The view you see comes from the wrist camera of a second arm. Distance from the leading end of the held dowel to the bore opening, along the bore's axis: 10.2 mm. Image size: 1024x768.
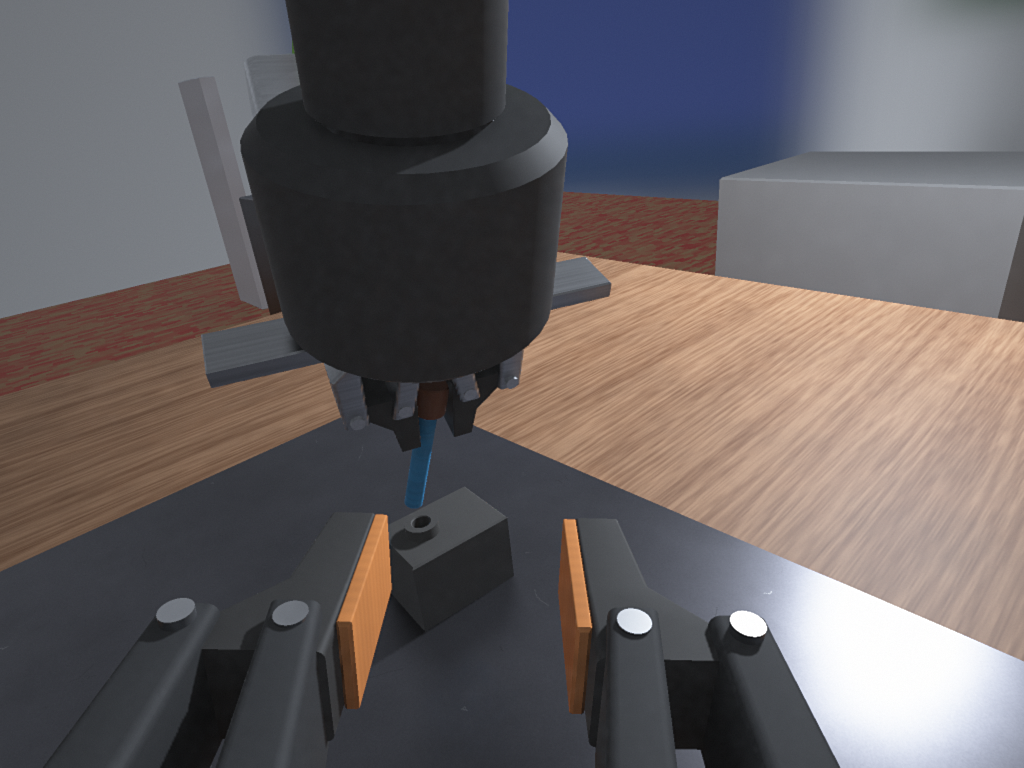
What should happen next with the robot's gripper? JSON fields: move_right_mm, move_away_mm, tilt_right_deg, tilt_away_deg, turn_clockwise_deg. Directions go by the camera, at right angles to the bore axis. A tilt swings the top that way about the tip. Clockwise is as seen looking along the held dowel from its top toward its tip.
{"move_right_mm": 1.4, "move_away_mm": 0.6, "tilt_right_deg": -14, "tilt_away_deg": 13, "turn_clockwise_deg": 0}
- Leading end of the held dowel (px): (413, 502)
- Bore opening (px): (420, 521)
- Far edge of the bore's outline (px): (419, 516)
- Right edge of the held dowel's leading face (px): (422, 501)
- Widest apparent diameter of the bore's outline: 19 px
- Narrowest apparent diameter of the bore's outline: 11 px
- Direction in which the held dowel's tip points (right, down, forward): [-0.20, 0.81, 0.55]
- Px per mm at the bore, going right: 2.6
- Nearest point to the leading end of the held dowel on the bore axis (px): (416, 500)
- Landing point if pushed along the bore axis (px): (417, 523)
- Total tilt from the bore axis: 19 deg
